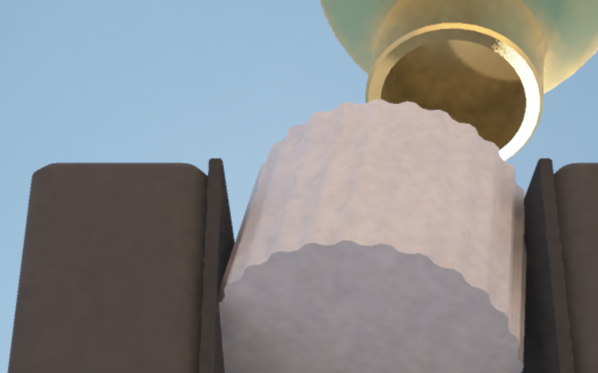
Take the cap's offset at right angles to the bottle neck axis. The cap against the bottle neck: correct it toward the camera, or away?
away
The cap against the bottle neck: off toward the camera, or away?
toward the camera
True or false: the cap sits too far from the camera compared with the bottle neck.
False
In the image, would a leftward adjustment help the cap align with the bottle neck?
No
